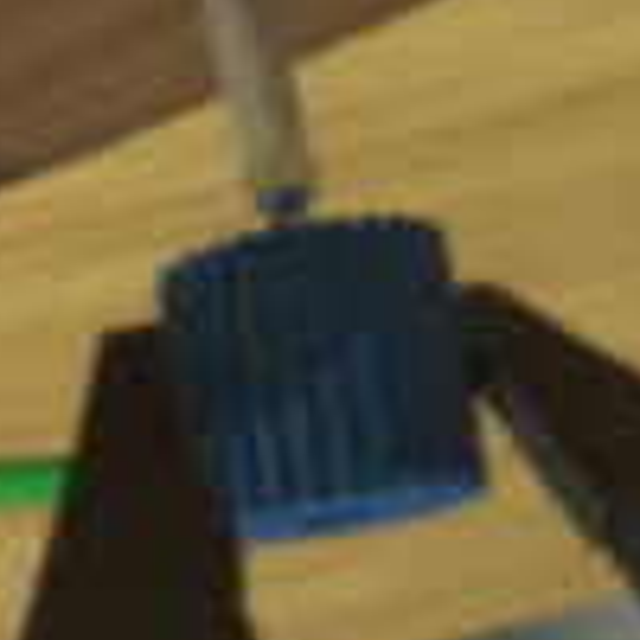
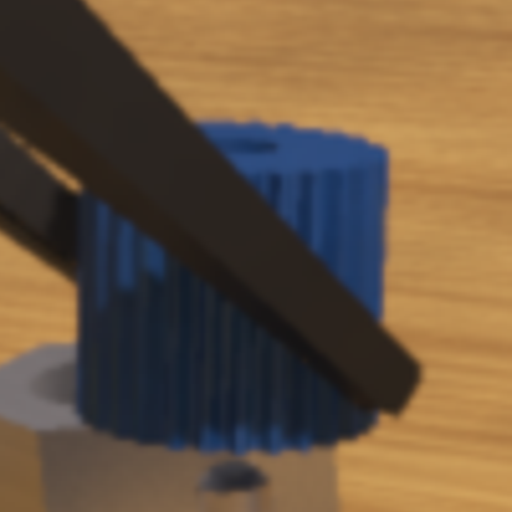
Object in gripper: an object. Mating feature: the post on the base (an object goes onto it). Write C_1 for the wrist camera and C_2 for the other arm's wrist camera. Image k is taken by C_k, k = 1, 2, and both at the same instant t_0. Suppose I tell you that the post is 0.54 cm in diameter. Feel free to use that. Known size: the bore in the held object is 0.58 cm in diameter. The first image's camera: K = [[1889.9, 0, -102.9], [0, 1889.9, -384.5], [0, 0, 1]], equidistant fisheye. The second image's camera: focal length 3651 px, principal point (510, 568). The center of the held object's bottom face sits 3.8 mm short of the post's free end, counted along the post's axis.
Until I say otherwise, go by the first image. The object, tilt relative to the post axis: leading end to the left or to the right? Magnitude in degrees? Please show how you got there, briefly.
Leading end at (301, 259)
10 mm back along its center line: (321, 392)
If it were straight, that would be at (330, 387)
The difference has a component of 10.6 px to the left
At about 14.37 px/mm, that's 10.6 / 14.37 = 0.7 mm
Its back end leans asin(0.7 / 10) = 4° that way, so its leading end points to the right
=> right, 4 deg

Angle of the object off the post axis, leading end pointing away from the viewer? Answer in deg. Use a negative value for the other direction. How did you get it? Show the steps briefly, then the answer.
If it were straight, the object would be seen about 69° from end-on
It's seen about 75° from end-on
Its back end leans 75 - 69 = 6° away from the viewer, so its leading end points toward the viewer
=> -6

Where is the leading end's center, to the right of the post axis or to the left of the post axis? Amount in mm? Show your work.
Leading end at (301, 259), post at (289, 213)
Gap along the axis ≈ 3.8 mm
Pushed straight on, it lands at (290, 213)
Its miss has a component of 0.5 px to the right
Scale that way ≈ 13.77 px/mm
Offset = 0.5 / 13.77 = 0.0 mm
=> 0.0 mm
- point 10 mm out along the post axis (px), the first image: (319, 338)
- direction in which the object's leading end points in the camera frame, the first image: [-0.06, -0.81, 0.59]
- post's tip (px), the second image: (231, 467)
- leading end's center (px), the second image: (227, 416)
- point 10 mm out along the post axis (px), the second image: (219, 330)
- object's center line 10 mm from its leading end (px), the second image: (231, 277)
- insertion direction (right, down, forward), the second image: [0.06, 0.95, 0.31]
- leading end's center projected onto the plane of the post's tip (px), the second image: (231, 467)

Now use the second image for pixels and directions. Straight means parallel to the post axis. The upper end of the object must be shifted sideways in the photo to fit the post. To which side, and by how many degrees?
Left, 7°
